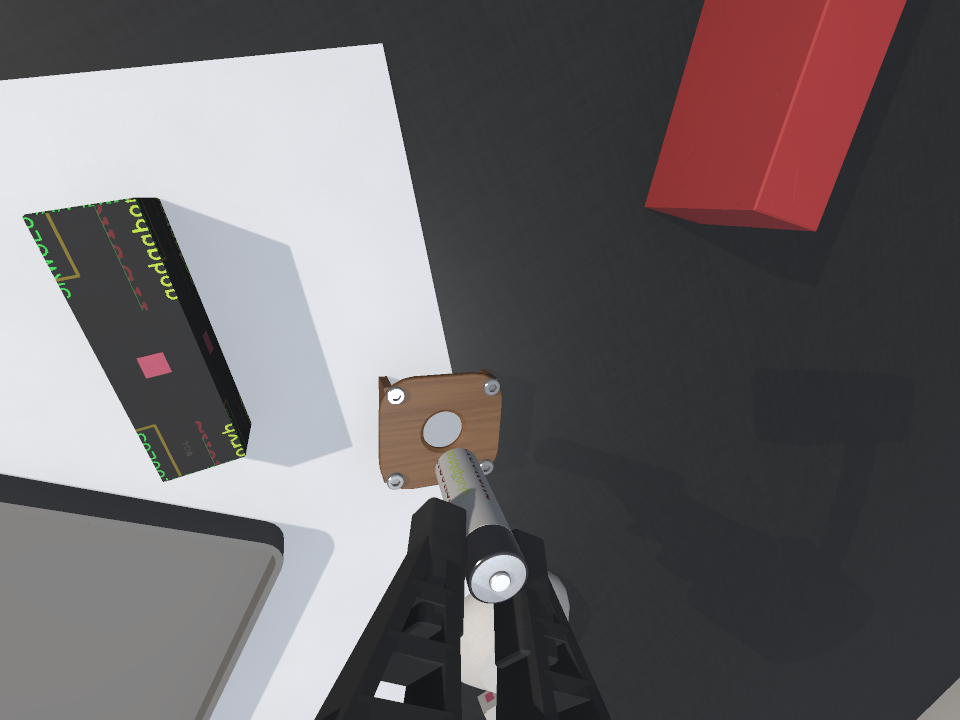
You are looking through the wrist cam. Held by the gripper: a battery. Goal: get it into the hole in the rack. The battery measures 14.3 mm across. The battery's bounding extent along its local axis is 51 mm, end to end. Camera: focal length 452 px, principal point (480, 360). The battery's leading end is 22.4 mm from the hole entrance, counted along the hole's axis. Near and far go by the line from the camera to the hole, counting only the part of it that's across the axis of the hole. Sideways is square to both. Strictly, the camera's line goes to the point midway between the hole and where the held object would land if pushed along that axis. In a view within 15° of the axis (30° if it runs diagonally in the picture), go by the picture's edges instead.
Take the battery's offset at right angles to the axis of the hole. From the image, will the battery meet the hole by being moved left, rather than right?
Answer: No
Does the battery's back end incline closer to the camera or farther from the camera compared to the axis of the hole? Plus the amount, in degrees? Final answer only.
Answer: 6 degrees closer
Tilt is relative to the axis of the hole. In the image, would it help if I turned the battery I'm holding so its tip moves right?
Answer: No
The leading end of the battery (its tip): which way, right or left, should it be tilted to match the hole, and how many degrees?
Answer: Left, 5°
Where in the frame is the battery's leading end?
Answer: (456, 467)
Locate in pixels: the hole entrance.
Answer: (444, 431)
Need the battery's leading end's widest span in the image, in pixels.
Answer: 44
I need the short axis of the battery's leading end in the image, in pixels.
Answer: 37
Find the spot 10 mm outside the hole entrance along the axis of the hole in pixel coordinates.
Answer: (452, 444)
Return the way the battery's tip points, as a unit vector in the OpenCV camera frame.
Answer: [-0.24, -0.28, 0.93]
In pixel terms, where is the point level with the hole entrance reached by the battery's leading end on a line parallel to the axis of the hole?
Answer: (437, 435)
